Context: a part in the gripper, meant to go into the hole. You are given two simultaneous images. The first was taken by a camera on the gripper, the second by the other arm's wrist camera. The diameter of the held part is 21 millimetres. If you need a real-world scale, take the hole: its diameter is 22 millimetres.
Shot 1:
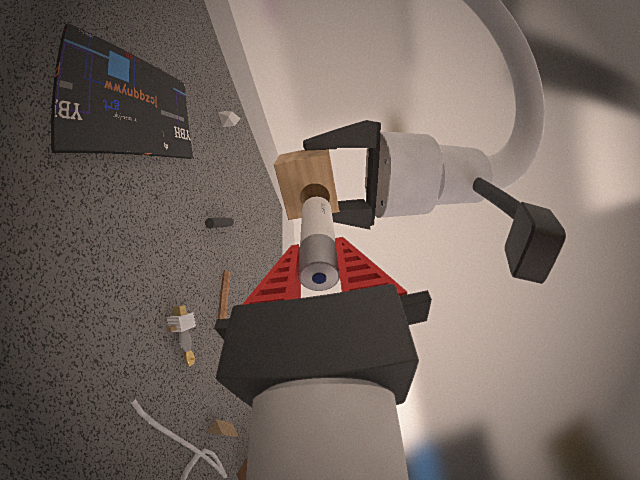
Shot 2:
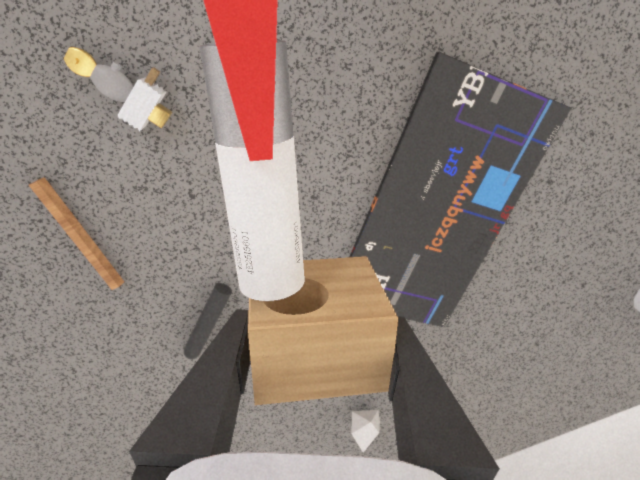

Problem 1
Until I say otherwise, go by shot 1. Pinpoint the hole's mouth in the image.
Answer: (314, 197)

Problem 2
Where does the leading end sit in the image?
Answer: (316, 209)

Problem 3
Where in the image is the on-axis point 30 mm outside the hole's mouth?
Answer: (314, 216)

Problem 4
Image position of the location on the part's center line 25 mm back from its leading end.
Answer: (317, 228)

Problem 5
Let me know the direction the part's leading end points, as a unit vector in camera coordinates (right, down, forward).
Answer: [-0.03, -0.58, 0.82]

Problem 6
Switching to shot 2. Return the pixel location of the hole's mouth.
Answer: (295, 294)

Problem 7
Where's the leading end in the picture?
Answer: (272, 282)

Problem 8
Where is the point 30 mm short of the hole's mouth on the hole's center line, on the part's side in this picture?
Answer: (293, 210)

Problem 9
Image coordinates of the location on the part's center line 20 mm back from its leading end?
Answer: (265, 226)

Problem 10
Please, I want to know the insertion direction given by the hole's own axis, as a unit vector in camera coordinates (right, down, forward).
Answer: [-0.01, 0.90, 0.44]

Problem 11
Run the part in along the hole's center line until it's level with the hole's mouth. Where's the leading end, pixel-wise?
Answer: (272, 296)

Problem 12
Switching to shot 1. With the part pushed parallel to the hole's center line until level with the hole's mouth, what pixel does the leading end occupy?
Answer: (316, 206)

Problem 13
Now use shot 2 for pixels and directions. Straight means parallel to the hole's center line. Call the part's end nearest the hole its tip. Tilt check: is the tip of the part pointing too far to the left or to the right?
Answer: right

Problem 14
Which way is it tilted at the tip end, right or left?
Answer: right

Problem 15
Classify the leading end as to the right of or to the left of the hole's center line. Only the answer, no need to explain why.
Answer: Left

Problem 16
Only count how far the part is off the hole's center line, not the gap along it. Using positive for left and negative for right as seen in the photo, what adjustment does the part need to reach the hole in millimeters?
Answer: -7.4 mm

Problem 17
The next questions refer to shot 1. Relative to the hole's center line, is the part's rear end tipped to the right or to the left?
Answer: Right

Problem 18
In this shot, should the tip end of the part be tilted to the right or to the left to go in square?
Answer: It should be tilted to the right.
